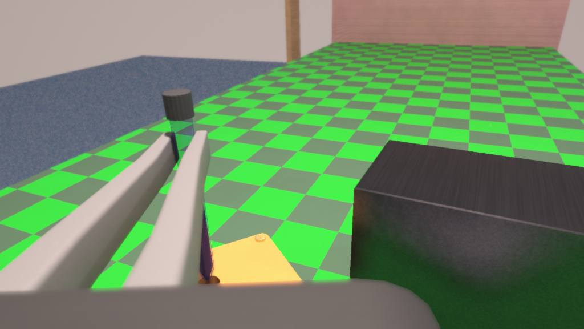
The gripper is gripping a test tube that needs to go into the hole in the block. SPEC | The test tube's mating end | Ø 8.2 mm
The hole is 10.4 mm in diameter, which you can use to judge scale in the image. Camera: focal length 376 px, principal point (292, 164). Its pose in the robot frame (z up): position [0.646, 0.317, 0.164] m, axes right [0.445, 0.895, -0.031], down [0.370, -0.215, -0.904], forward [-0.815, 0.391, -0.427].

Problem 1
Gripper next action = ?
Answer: It's lined up and straight, so guide it straight in.
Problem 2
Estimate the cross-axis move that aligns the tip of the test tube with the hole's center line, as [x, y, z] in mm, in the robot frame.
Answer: [-0.2, 0.3, 0.0]
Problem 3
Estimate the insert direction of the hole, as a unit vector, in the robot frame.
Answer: [0.00, 0.00, -1.00]
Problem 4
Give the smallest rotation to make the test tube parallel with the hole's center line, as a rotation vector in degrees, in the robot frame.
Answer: [0, 0, 0]
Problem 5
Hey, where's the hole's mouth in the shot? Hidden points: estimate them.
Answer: (208, 283)
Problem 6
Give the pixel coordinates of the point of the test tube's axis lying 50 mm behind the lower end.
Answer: (191, 183)
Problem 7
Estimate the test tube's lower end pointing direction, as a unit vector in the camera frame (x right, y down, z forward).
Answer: [0.03, 0.90, 0.43]
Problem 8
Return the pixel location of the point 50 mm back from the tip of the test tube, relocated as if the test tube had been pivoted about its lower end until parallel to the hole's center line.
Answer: (191, 183)
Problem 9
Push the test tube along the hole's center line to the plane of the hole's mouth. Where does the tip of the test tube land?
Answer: (208, 283)
